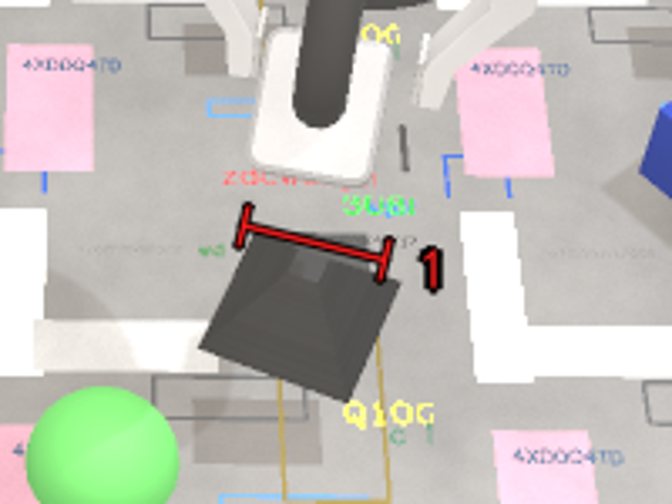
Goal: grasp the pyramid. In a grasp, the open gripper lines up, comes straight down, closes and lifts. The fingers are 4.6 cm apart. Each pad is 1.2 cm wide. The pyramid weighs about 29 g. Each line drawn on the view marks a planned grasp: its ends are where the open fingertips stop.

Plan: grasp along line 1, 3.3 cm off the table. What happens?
The fingers miss it, and close on air.
